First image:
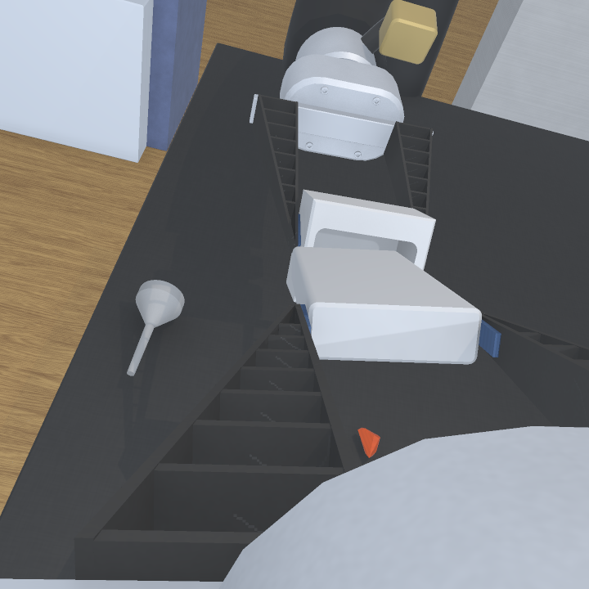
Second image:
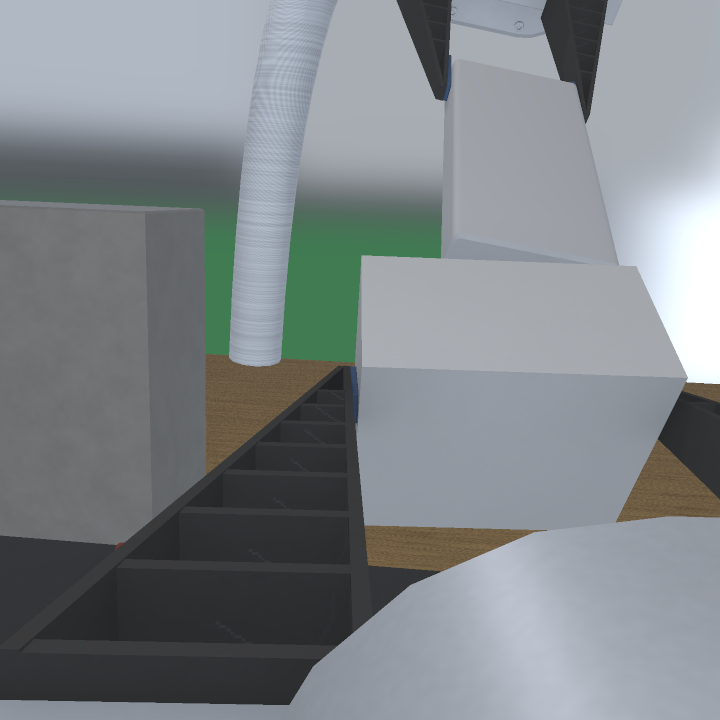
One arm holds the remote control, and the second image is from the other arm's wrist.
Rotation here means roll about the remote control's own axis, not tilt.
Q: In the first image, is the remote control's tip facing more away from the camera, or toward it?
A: Away
